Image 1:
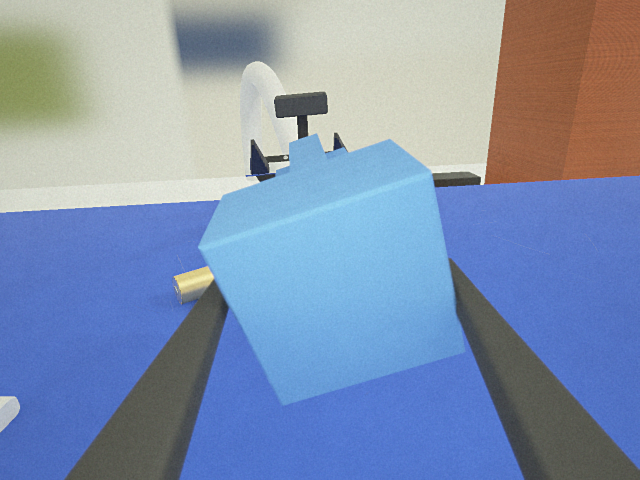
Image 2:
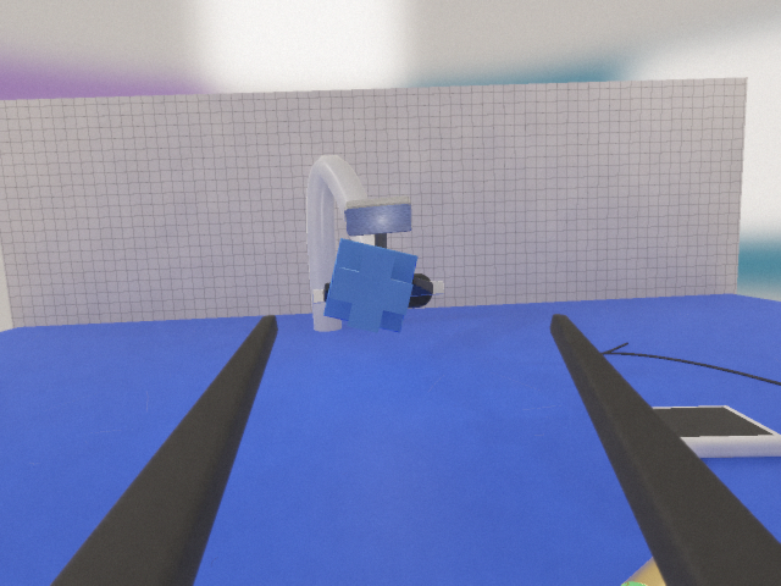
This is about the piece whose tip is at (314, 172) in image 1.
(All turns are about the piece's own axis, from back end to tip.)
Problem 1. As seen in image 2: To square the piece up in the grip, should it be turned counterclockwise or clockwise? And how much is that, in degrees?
17 degrees counterclockwise

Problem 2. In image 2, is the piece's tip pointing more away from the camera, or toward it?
Toward
